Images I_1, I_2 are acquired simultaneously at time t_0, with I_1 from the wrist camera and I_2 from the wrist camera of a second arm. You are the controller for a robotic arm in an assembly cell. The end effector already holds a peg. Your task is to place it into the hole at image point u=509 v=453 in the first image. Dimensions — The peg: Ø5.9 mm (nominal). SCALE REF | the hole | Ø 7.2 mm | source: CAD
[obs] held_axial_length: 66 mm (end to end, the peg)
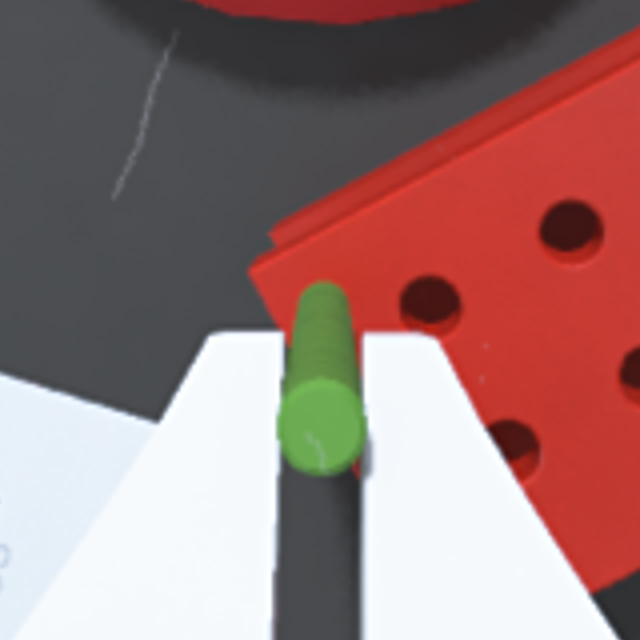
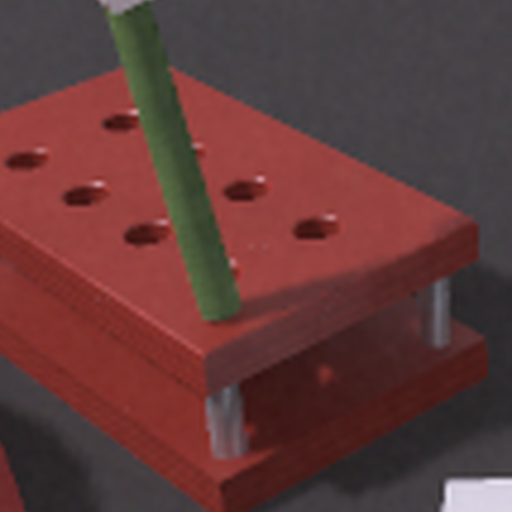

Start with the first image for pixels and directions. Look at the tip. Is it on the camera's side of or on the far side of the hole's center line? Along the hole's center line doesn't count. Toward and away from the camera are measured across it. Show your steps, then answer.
The first image: tip at [323, 307], hole at [509, 453]
The second image: tip at [222, 312], hole at [316, 227]
Let g be the gap along the axis, d the offset away from the first image's camera, and s the offset to the right in the first image
s ≈ -21.6 mm
In the first image it looks -17.7 mm out along the axis: 0.36 g + 0.92 d + 0.18 s = -17.7
In the second image it looks -10.2 mm out along the axis: 0.88 g + 0.02 d + 0.48 s = -10.2
Solving: g = 0.5 mm, d = -15.2 mm
Final answer: Camera's side
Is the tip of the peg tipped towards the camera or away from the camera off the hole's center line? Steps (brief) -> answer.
Tip at [323, 307]
50 mm back along its center line: [322, 383]
If it were straight, that would be at [268, 485]
The difference has a component of 101.2 px towards the camera
At about 13.27 px/mm, that's 101.2 / 13.27 = 7.6 mm
Its tail end leans asin(7.6 / 50) = 9° that way, so its tip points away from the camera
Final answer: Away
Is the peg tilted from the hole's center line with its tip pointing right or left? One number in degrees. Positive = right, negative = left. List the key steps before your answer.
Tip at [323, 307]
50 mm back along its center line: [322, 383]
If it were straight, that would be at [268, 485]
The difference has a component of 49.0 px right
At about 13.12 px/mm, that's 49.0 / 13.12 = 3.7 mm
Its tail end leans asin(3.7 / 50) = 4° that way, so its tip points left
Final answer: -4
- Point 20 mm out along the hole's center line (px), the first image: [521, 531]
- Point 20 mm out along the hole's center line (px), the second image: [303, 109]
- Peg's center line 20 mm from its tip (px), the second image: [183, 187]
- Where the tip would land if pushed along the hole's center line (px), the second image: [222, 316]
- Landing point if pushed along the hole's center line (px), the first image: [324, 306]
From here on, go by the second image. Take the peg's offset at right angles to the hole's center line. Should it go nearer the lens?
No
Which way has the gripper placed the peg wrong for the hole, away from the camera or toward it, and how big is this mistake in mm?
Toward the camera, 21.9 mm.
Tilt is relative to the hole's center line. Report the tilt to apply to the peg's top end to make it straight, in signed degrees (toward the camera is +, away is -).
+4°
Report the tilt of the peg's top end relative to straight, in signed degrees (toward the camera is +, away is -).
-4°
